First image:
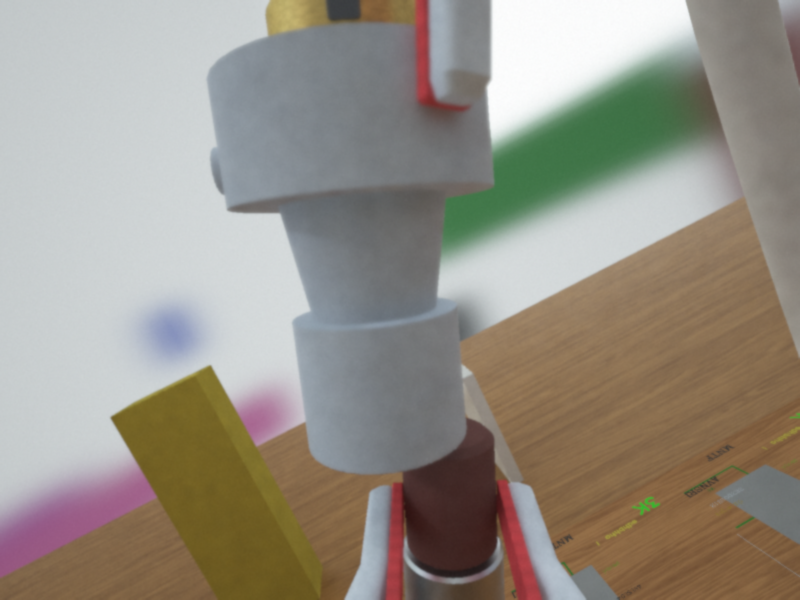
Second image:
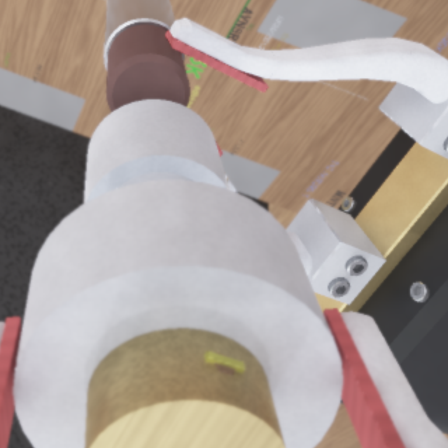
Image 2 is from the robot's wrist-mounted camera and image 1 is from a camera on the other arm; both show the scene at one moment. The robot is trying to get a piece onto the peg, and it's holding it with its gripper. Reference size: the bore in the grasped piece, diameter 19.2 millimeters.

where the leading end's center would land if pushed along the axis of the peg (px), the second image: (151, 149)
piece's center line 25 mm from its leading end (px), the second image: (160, 229)
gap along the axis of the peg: 3.4 mm
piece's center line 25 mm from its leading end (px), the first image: (373, 296)
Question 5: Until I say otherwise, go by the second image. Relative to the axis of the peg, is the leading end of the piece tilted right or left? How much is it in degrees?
0 degrees
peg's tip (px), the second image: (148, 95)
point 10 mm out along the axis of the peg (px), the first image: (444, 382)
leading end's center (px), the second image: (152, 156)
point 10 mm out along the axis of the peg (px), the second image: (150, 115)
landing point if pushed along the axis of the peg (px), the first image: (389, 450)
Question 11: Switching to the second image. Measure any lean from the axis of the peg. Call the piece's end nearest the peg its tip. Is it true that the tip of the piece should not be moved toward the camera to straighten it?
Yes
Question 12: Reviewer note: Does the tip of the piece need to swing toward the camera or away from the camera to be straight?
The tip needs to swing 3° away from the camera.
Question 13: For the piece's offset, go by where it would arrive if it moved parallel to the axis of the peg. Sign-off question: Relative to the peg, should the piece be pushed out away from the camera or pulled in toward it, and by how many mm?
In toward the camera, 13.0 mm
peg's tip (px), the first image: (446, 431)
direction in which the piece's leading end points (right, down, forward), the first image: [0.09, 0.98, 0.16]
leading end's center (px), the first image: (388, 433)
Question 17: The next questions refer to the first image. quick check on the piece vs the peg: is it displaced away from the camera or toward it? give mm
toward the camera, 7.0 mm
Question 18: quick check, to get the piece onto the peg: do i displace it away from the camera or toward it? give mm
away from the camera, 7.0 mm
